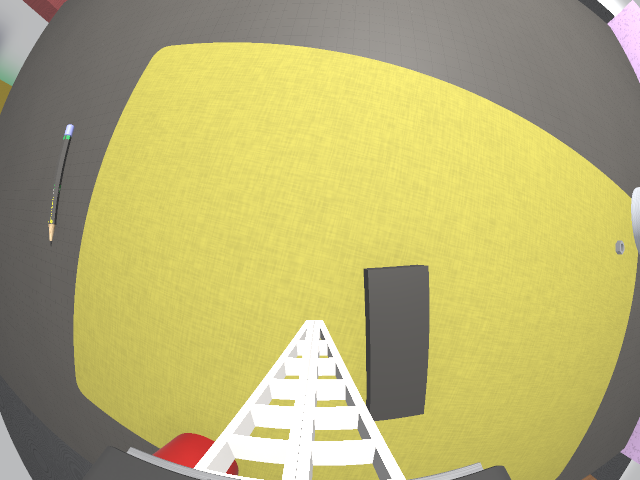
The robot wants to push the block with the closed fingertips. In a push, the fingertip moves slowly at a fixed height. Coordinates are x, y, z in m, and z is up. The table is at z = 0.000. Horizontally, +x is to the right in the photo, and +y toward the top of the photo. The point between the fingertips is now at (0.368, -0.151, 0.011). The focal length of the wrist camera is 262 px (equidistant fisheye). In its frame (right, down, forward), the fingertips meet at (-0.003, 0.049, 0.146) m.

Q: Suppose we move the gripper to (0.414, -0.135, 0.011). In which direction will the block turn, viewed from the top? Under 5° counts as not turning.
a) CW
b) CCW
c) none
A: a

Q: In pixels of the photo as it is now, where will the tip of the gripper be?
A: (394, 295)

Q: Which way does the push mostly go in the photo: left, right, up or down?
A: right

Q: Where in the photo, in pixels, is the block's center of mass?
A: (396, 345)

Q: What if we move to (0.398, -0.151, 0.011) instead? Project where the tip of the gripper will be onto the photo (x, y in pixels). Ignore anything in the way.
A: (367, 324)
